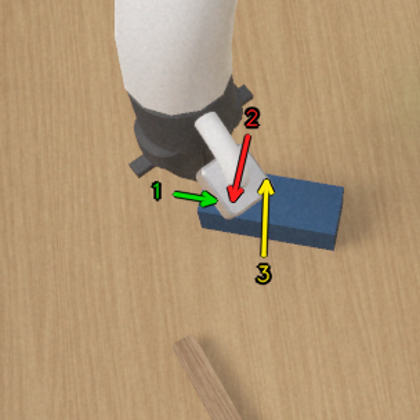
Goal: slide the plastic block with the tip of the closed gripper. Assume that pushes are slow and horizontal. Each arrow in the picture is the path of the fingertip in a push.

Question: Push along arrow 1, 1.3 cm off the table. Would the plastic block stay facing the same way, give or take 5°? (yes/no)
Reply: yes
